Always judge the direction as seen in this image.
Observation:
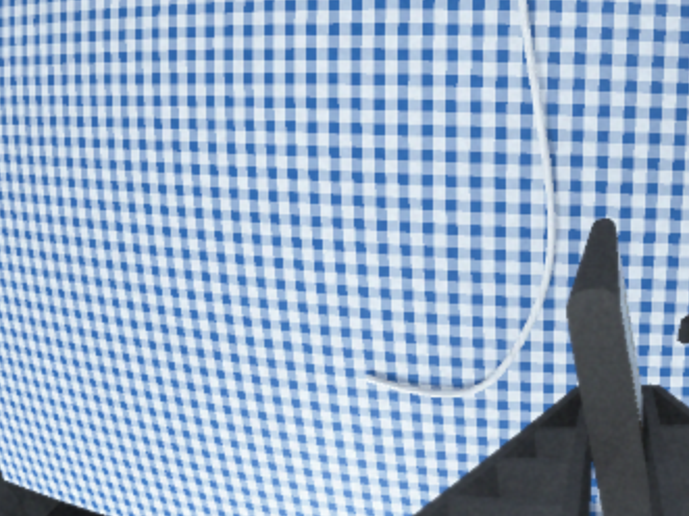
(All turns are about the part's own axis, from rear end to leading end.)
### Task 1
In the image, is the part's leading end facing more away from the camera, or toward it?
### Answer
Away
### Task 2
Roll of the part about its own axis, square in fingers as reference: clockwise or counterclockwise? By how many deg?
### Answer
Counterclockwise, 8 degrees
